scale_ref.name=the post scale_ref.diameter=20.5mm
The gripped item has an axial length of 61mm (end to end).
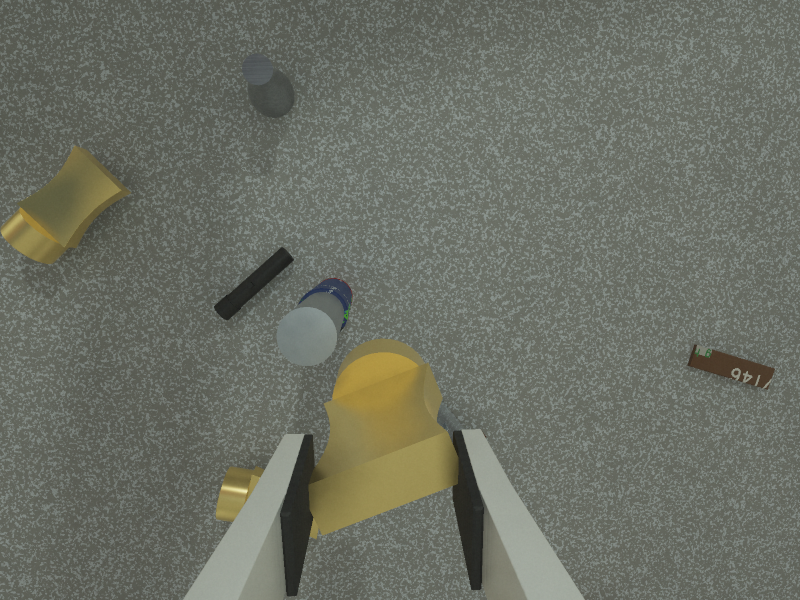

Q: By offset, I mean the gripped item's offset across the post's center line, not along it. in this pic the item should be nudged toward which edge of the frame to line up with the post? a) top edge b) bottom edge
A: a
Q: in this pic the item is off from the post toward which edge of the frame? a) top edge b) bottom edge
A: b
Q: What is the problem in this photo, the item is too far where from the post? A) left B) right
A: B
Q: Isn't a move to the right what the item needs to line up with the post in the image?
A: No
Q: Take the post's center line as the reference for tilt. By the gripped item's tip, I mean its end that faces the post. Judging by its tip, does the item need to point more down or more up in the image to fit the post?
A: down
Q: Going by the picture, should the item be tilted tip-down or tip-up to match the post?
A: tip-down
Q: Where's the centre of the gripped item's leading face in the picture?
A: (383, 383)
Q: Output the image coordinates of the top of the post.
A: (306, 336)
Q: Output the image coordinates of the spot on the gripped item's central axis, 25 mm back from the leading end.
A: (383, 414)
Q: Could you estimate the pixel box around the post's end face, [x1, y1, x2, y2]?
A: [276, 307, 337, 366]
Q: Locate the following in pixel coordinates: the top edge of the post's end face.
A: (306, 307)
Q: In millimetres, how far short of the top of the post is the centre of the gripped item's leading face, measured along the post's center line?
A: Unclear from nearly end-on: probably 0 to 19 mm. A look from the side would settle it.
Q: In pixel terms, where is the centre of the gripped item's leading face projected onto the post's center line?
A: (304, 339)
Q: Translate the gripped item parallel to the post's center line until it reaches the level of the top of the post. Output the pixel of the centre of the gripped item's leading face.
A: (382, 378)
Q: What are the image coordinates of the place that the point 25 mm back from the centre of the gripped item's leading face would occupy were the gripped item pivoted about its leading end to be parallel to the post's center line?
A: (386, 405)
